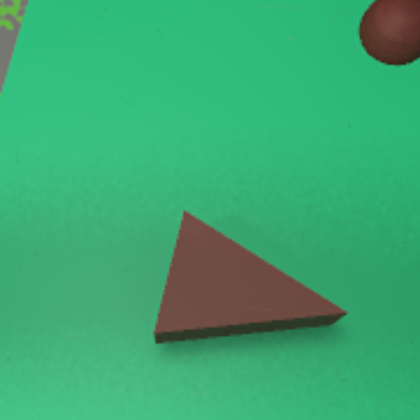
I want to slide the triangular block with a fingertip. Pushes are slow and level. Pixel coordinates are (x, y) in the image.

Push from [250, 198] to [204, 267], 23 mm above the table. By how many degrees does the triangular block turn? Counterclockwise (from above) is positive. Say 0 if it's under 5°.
34
